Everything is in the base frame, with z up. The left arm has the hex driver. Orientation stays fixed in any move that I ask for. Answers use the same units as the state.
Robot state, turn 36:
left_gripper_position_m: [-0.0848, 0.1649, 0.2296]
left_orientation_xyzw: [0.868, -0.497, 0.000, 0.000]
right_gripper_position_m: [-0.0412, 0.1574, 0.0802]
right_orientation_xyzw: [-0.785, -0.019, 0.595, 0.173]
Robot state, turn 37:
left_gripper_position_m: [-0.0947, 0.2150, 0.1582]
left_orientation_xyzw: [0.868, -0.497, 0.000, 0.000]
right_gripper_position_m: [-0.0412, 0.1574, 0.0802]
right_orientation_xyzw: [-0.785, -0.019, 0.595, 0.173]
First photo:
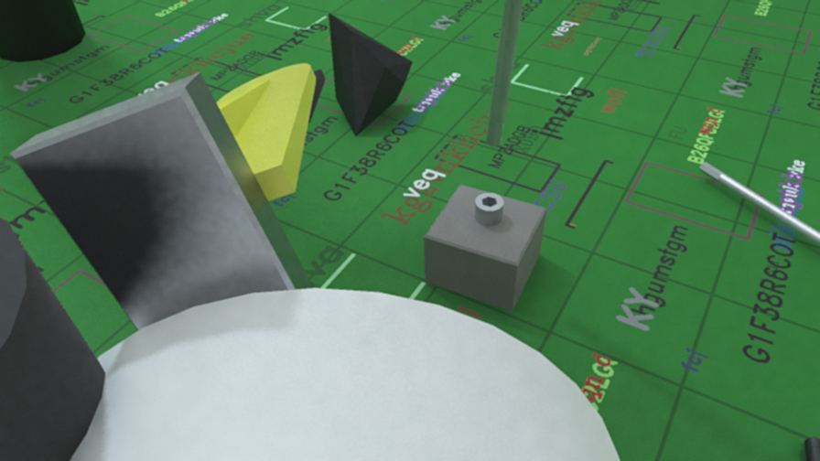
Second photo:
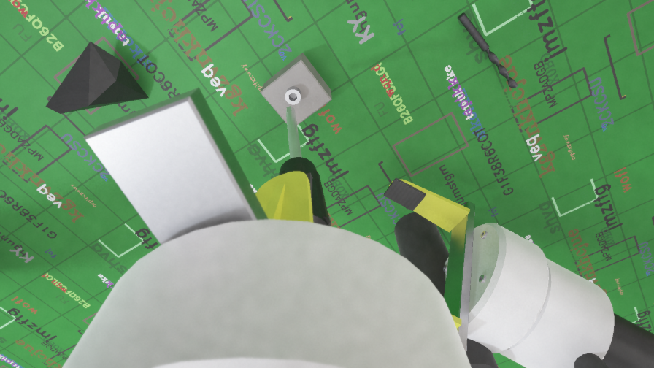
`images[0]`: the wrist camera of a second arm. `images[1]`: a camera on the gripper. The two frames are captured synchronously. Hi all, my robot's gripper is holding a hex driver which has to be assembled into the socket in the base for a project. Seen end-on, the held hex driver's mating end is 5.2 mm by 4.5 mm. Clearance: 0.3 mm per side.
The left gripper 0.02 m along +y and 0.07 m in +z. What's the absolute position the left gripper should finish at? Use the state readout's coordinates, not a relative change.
[-0.0947, 0.2350, 0.2282]
